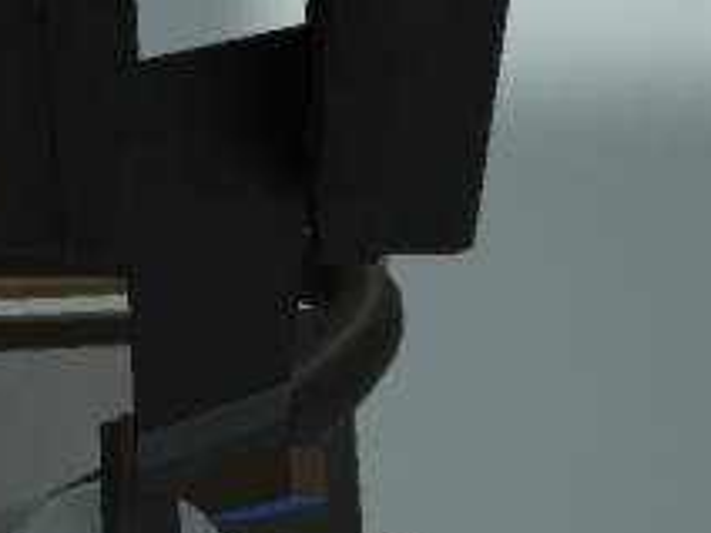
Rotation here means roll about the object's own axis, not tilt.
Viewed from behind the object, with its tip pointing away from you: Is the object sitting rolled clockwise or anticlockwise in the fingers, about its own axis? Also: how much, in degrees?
29° anticlockwise
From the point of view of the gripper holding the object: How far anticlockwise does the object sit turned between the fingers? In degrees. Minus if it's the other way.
+29
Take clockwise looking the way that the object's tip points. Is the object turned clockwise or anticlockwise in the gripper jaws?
anticlockwise
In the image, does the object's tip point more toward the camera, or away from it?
away
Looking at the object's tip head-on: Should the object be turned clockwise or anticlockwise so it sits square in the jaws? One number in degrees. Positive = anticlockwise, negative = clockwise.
+29
